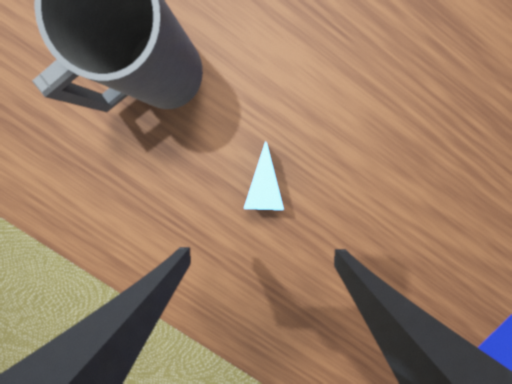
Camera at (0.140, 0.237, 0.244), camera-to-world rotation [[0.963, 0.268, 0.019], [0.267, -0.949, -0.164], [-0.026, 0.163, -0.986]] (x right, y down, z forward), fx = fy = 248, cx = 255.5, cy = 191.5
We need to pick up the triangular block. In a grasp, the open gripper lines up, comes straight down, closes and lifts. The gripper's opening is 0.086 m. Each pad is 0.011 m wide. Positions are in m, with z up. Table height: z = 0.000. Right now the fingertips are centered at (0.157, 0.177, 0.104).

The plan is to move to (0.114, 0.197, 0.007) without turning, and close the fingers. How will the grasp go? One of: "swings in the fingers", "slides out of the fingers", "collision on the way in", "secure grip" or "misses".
collision on the way in

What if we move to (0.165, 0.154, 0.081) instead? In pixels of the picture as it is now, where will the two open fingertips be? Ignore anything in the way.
(204, 273) and (325, 275)

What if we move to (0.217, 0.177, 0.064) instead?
(282, 254) and (395, 255)

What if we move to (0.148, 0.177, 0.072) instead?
(191, 233) and (309, 234)

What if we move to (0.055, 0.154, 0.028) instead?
(101, 213) and (195, 214)

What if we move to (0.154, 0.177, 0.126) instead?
(173, 271) and (341, 274)

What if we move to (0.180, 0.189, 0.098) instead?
(234, 243) and (374, 244)

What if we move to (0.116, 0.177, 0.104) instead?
(125, 237) and (268, 239)

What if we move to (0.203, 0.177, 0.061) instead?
(264, 247) and (375, 249)
